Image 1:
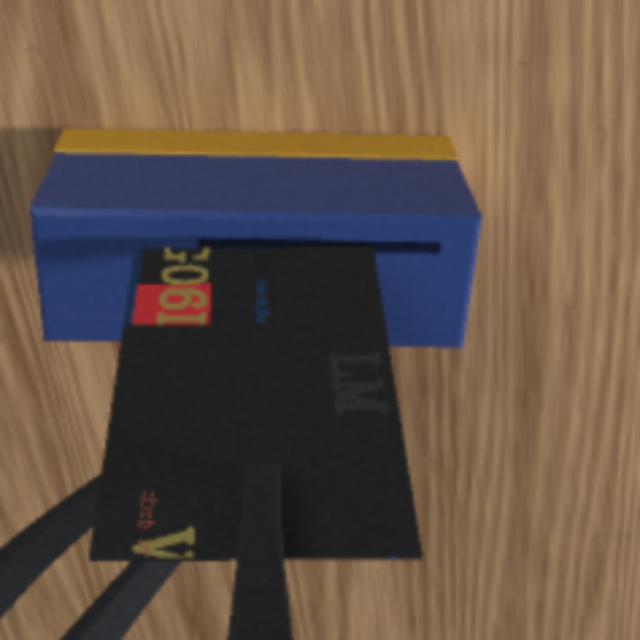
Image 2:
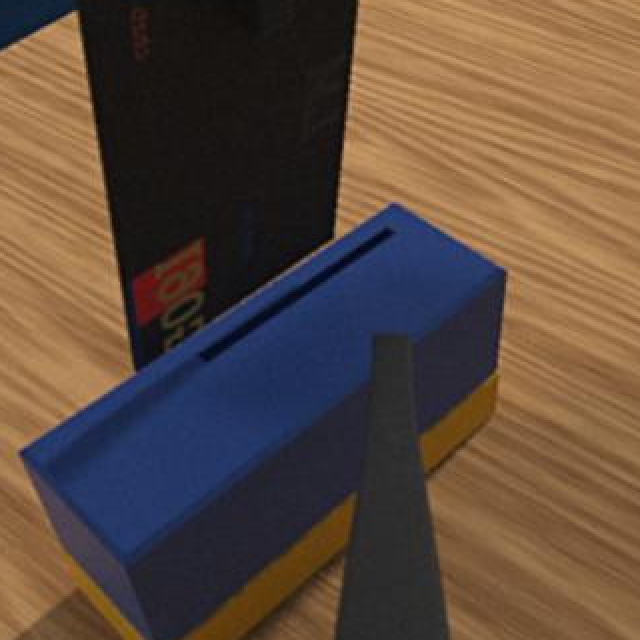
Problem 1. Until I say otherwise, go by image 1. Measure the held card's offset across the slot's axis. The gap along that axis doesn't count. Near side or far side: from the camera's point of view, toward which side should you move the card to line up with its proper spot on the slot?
Far side
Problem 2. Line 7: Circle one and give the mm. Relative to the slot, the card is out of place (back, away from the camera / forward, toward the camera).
Forward, toward the camera, 3.3 mm
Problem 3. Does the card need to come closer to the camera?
No.
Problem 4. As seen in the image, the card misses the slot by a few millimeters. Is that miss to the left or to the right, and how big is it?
To the left, 15.0 mm
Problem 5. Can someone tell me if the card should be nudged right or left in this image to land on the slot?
It should be nudged right.
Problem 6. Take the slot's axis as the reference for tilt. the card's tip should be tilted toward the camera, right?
no
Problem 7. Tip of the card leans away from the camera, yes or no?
No
